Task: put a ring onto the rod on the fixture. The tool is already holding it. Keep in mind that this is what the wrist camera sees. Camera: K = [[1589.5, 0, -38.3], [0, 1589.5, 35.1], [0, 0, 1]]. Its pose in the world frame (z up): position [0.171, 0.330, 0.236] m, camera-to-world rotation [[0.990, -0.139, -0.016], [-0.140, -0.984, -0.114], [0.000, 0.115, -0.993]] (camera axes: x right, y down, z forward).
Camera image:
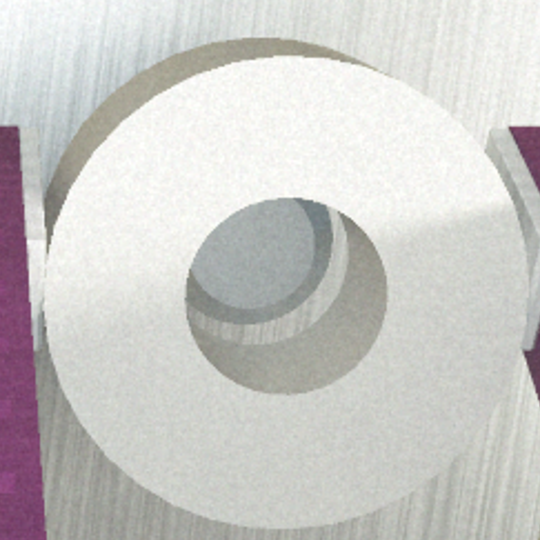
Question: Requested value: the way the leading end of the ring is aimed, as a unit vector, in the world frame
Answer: [0.00, 0.00, -1.00]
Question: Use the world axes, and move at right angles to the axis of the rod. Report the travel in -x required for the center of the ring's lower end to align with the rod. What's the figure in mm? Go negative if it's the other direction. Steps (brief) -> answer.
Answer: Move right ≈ 0.0 mm, along [0.99, -0.14, 0.00]
Move down in the image ≈ -0.1 mm, along [-0.14, -0.99, 0.00]
x: 0.0 × 0.99 + -0.1 × -0.14 = 0.0 mm
Answer: 0.0
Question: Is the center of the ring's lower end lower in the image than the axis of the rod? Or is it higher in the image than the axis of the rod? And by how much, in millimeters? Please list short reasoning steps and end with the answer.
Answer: Leading end at [256, 255], rod at [250, 246]
Gap along the axis ≈ 2.4 mm
Pushed straight on, it lands at [250, 248]
Its miss has a component of 1.6 px down in the image
Scale that way ≈ 11.54 px/mm
Offset = 1.6 / 11.54 = 0.1 mm
Answer: Lower, 0.1 mm
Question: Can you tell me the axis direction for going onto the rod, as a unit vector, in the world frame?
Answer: [0.00, 0.00, -1.00]
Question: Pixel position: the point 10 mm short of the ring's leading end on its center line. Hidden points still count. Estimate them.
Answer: [279, 288]
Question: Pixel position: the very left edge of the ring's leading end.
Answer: [36, 255]
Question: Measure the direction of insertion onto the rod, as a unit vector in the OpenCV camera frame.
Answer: [0.00, -0.12, 0.99]
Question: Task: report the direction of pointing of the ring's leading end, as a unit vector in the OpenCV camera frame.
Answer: [0.00, -0.12, 0.99]
